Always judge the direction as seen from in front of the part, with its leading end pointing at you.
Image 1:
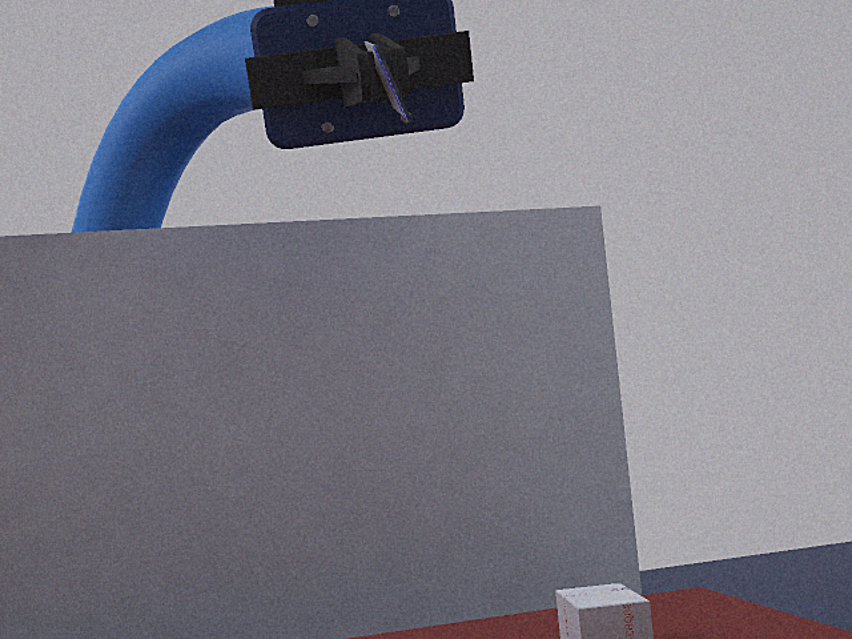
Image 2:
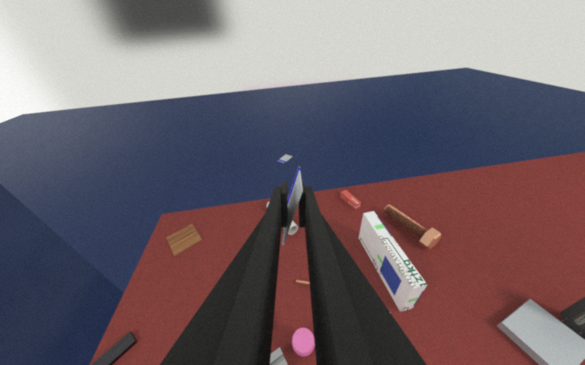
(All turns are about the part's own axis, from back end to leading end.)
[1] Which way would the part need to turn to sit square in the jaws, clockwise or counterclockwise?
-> clockwise

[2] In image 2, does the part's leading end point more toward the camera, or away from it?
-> away
